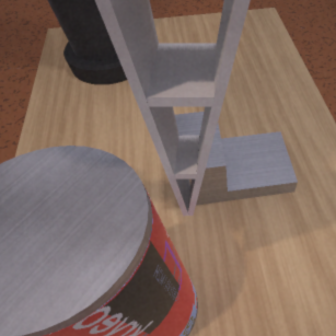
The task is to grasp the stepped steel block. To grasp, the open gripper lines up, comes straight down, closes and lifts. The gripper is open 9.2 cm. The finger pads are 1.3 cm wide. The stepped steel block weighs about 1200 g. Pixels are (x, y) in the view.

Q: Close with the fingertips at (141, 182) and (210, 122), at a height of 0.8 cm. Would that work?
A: No
